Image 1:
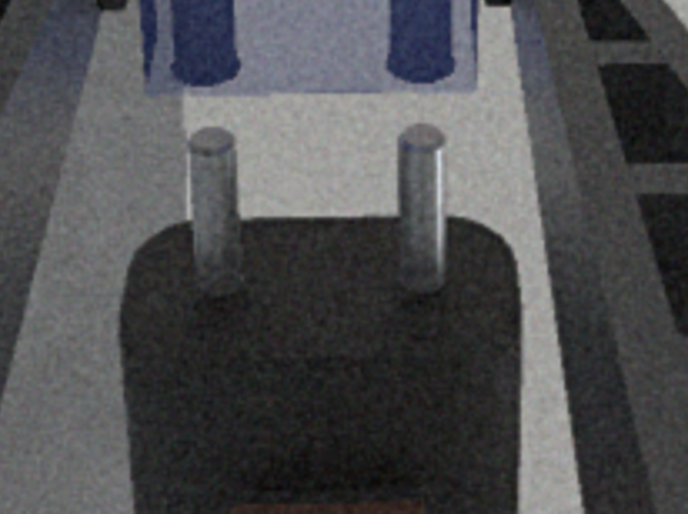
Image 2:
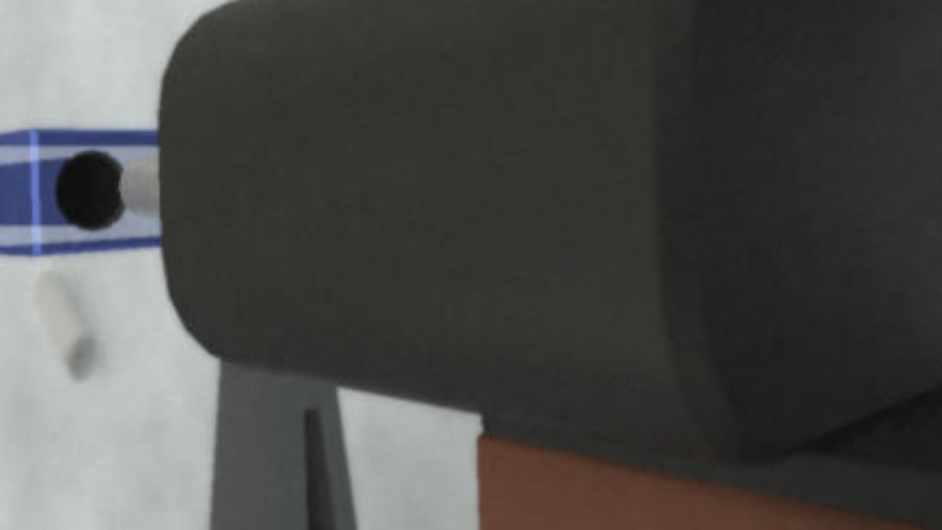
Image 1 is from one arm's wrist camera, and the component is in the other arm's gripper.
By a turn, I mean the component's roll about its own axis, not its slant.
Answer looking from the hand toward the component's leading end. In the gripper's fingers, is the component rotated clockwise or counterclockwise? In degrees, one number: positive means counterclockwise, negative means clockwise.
0
